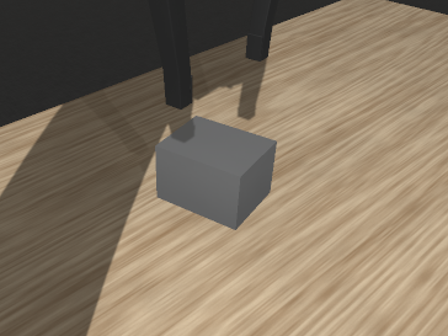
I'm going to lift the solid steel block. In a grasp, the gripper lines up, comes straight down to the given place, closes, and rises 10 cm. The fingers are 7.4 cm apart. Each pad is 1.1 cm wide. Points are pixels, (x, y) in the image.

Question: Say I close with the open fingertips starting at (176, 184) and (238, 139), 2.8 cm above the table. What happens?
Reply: It's held firmly, and lifts cleanly.
